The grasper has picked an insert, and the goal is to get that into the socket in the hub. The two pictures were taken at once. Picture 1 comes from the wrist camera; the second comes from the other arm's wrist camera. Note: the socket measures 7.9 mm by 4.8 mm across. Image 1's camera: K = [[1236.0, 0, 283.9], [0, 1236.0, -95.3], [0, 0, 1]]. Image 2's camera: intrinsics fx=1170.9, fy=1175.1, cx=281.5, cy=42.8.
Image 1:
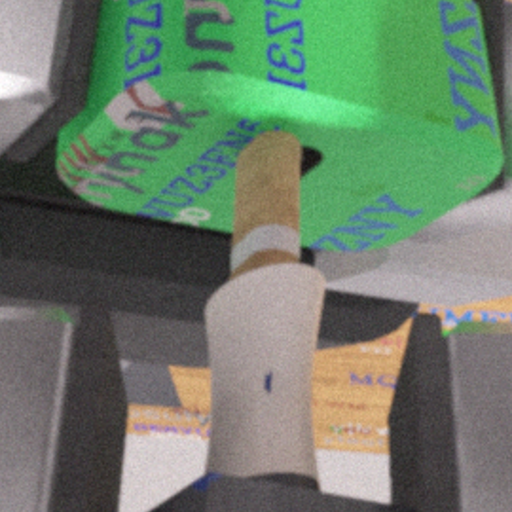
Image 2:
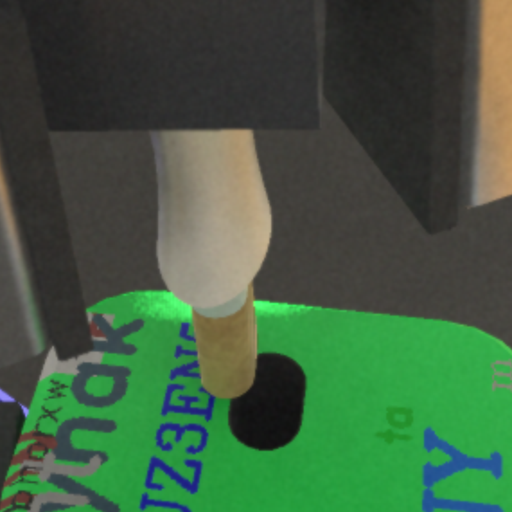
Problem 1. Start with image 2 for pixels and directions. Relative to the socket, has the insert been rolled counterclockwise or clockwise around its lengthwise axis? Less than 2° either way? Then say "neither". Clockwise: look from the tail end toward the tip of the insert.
Counterclockwise

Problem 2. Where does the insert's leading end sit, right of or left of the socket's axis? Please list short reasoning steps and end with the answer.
Tip at x=230, y=361, socket at x=267, y=399
Gap along the axis ≈ 0.4 mm
Pushed straight in, it lands at x=230, y=364
Its miss has a component of 37.9 px left
Scale that way ≈ 13.93 px/mm
Offset = 37.9 / 13.93 = 2.7 mm
So: Left

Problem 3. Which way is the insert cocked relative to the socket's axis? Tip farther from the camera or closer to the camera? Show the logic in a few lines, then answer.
If it were straight, the insert would be seen about 38° from end-on
It's seen about 41° from end-on
Its tail end leans 41 - 38 = 3° farther from the camera, so its tip points closer to the camera
So: Closer

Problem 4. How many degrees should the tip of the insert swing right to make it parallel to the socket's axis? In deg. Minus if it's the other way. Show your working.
Tip at x=230, y=361
30 mm back along its center line: x=189, y=13
If it were straight, that would be at x=230, y=23
The difference has a component of 42.2 px left
At about 17.3 px/mm, that's 42.2 / 17.3 = 2.4 mm
Its tail end leans asin(2.4 / 30) = 5° that way, so its tip points right
So: -5

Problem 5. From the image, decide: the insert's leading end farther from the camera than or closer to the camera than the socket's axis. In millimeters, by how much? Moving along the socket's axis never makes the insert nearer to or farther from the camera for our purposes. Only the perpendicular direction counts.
3.0 mm farther

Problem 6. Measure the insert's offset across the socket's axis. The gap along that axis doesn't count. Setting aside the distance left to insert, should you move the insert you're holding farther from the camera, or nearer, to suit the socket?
Nearer

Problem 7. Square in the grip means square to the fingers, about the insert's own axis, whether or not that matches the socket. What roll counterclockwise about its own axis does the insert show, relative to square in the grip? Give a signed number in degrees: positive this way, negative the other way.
-26
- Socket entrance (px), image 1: x=283, y=166
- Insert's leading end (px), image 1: x=268, y=150
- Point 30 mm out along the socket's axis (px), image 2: x=278, y=61
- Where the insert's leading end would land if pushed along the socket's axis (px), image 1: x=268, y=146

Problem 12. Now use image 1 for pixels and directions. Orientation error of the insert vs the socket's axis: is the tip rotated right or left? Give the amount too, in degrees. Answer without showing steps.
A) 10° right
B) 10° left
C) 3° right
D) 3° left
C

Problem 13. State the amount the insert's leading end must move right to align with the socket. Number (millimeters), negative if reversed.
1.3

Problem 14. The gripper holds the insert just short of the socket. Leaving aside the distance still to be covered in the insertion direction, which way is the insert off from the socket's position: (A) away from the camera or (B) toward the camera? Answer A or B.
B

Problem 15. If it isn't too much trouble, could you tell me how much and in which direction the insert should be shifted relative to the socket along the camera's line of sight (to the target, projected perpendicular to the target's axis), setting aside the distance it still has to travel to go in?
3.8 mm away from the camera
